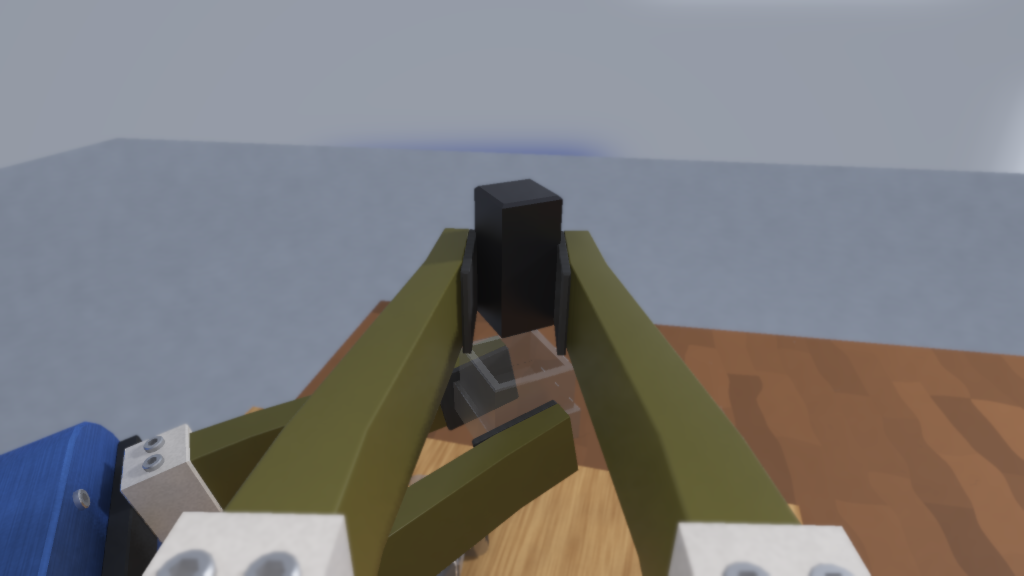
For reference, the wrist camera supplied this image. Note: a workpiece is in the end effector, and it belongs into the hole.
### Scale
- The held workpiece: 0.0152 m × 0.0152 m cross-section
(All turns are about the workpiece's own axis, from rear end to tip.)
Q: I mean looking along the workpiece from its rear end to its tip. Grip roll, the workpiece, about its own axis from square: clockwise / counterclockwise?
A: counterclockwise

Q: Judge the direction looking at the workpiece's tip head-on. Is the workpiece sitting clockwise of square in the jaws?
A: yes
